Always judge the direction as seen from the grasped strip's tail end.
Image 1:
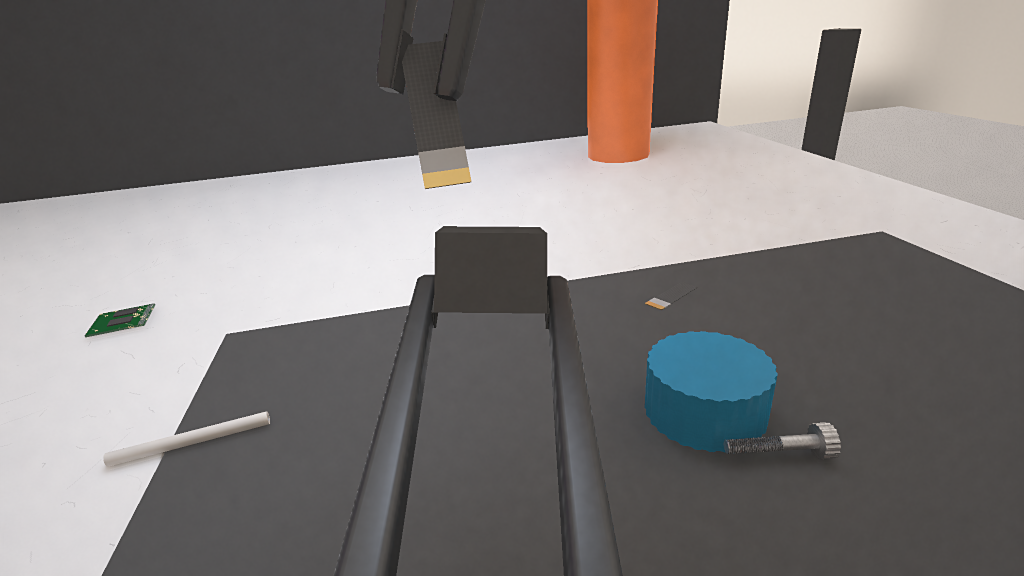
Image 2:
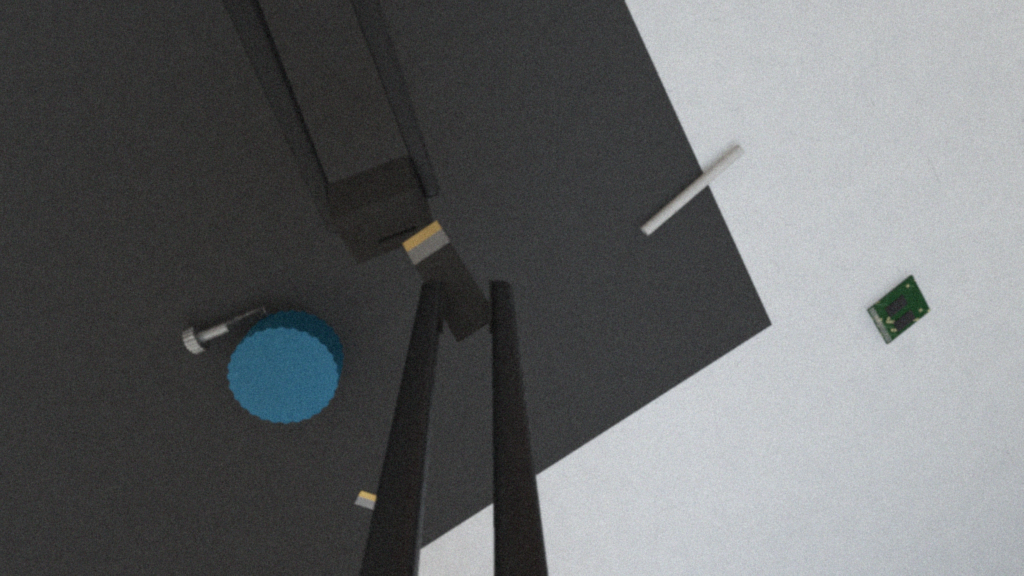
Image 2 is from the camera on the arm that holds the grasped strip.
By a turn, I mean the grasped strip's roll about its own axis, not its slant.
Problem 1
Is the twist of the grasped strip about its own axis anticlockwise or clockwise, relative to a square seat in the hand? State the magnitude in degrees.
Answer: Anticlockwise, 23°
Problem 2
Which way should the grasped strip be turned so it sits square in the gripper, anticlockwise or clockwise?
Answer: Clockwise
